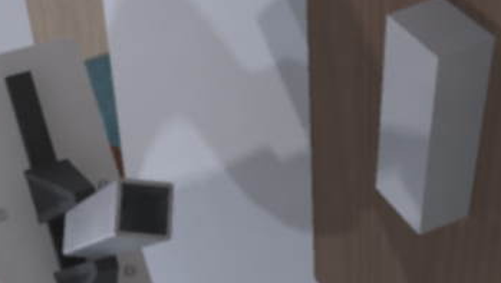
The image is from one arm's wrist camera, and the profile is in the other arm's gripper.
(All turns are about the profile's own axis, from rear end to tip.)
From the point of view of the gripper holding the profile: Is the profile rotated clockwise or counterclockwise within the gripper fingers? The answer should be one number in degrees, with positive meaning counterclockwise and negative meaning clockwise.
+21.0
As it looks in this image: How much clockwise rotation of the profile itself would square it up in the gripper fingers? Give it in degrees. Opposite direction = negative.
-21.0
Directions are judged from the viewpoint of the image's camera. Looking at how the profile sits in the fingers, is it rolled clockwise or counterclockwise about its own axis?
clockwise
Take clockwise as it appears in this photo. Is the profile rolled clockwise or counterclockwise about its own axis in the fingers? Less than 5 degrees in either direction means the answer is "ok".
clockwise
